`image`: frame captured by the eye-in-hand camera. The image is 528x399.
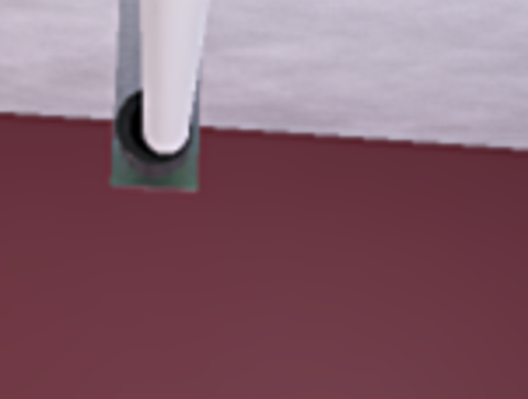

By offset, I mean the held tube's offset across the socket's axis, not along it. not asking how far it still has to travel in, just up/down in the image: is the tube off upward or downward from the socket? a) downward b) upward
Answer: a
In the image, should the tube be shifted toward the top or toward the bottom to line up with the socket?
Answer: Toward the top
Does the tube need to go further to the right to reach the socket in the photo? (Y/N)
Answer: N
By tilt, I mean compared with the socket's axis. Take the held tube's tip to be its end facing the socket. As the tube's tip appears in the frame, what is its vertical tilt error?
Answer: Tip tilted down
